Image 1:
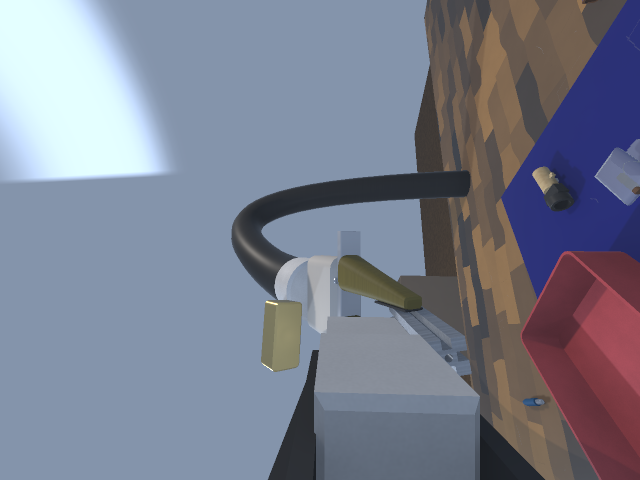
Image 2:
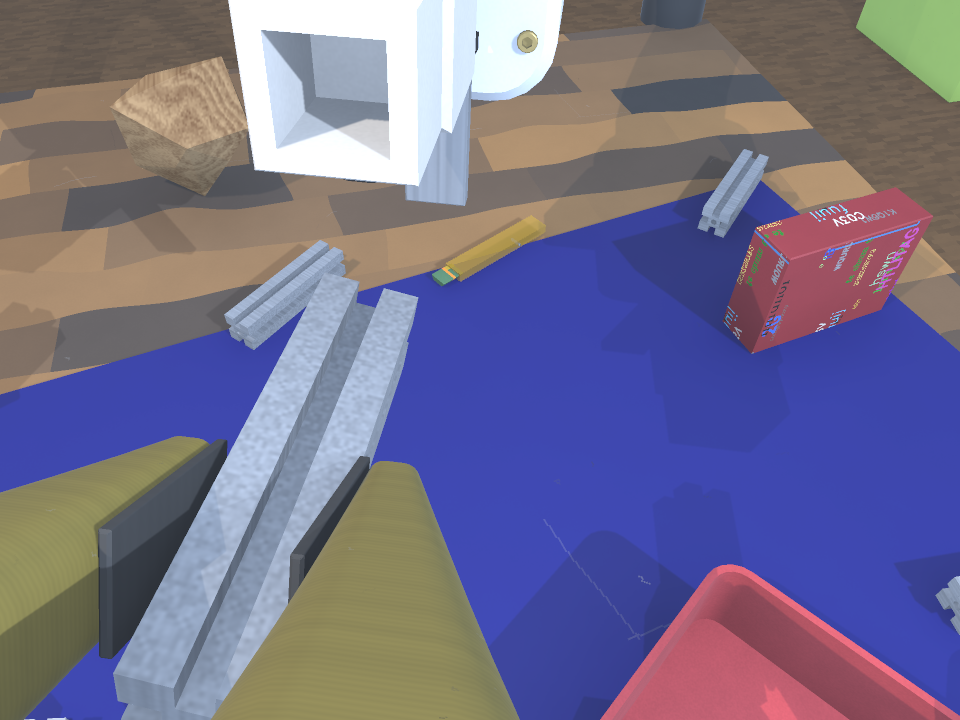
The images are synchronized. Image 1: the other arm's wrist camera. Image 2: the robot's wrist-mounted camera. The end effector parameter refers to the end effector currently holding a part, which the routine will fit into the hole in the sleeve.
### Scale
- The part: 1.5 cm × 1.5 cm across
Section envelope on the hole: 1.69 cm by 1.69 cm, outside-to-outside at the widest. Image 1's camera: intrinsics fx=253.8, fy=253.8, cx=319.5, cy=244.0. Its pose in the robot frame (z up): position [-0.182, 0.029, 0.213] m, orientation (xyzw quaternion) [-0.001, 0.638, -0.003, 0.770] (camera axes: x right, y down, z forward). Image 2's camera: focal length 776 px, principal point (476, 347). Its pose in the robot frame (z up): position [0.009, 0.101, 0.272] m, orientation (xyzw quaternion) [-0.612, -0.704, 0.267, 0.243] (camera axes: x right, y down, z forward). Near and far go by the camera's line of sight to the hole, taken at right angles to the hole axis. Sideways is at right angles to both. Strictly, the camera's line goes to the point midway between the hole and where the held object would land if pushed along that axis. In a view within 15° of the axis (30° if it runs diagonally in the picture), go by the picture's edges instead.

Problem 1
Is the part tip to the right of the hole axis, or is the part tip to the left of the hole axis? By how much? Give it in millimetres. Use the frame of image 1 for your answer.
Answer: 34.7 mm right

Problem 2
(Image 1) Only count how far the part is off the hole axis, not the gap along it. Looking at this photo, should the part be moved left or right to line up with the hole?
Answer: It should be moved left.
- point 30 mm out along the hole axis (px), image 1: (353, 324)
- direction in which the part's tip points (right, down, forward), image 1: [-0.04, 0.01, -1.00]
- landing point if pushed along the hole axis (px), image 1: (455, 364)
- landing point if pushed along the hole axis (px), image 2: (372, 303)
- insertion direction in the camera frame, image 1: [-0.05, 0.00, -1.00]
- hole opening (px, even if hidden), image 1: (360, 349)

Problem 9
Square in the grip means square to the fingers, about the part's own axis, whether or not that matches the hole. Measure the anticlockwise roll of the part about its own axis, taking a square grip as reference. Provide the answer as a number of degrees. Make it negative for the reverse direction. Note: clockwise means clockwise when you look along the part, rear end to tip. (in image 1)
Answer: -10
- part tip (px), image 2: (365, 321)

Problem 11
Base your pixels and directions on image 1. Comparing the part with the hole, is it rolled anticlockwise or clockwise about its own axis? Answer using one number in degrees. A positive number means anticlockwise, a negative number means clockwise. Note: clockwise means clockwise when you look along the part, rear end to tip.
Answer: -10

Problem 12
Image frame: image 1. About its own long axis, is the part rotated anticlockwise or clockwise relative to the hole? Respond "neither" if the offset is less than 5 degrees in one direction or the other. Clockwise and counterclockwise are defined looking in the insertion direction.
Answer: clockwise

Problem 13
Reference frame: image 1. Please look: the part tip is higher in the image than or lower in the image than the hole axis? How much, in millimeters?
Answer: 4.6 mm lower

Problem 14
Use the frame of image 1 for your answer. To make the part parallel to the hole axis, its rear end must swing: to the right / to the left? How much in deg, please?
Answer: 0 degrees

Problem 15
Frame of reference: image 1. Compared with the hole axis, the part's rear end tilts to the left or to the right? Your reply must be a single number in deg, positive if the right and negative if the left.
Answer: 0
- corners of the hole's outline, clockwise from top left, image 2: (260, 29), (386, 40), (390, 160), (276, 149)
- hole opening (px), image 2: (328, 97)
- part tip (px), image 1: (448, 358)
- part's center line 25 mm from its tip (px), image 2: (320, 430)
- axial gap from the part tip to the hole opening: 5.0 mm

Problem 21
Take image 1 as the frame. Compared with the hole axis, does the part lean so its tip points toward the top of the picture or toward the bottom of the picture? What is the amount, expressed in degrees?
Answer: 1 degree down

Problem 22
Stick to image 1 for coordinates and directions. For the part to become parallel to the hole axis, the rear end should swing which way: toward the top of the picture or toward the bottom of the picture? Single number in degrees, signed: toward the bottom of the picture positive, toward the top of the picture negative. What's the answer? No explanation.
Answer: 1

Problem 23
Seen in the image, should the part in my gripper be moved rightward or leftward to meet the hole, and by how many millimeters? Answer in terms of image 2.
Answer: Leftward, 19.6 mm

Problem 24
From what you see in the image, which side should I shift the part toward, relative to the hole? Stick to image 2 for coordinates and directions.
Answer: The left
